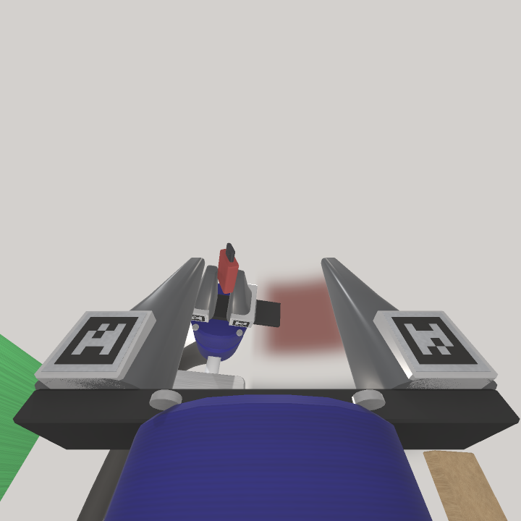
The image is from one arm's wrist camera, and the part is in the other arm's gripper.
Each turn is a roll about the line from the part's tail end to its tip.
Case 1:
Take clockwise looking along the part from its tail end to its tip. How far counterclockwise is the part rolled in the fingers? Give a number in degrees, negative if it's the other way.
-27
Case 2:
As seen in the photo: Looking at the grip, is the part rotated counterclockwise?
Yes
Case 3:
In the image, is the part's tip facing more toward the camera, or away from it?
Toward
